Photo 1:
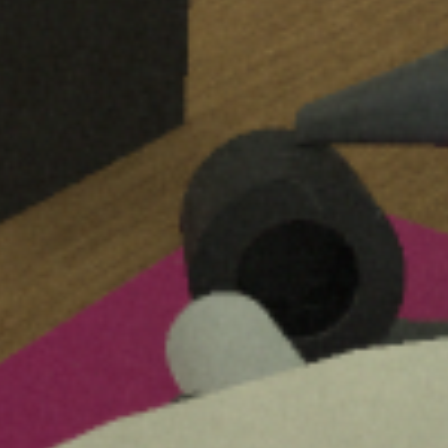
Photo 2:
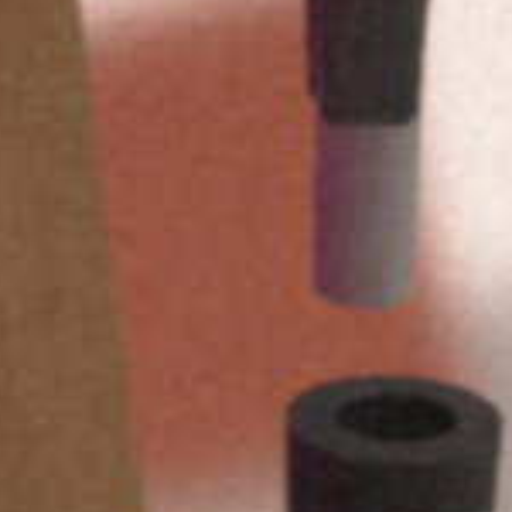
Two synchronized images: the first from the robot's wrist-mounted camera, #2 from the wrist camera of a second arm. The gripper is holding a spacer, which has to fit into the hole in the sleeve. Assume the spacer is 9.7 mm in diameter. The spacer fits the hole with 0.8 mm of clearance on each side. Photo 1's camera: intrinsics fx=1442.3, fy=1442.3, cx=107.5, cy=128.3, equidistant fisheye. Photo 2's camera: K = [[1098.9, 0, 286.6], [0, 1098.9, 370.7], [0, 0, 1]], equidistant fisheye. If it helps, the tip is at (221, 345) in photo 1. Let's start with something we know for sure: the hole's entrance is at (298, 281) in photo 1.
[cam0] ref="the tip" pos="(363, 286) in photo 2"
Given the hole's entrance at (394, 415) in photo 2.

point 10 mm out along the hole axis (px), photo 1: (312, 315)
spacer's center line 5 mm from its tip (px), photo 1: (233, 365)
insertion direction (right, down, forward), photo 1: [0.01, -0.19, 0.98]
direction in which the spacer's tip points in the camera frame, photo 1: [-0.14, -0.20, 0.97]
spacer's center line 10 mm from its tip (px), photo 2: (366, 189)
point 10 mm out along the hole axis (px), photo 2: (399, 313)
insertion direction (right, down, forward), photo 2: [-0.01, 0.93, 0.37]
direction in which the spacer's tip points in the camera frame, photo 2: [0.00, 0.87, 0.50]
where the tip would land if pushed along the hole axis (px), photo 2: (360, 383)
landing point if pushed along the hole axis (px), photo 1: (214, 309)
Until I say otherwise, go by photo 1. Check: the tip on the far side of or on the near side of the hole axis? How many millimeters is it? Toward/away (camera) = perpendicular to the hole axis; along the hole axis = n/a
0.2 mm to the far side
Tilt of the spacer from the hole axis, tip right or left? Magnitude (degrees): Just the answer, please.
8.1 deg left
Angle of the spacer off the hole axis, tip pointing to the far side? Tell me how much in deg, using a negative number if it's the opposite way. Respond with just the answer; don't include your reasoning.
-2.8
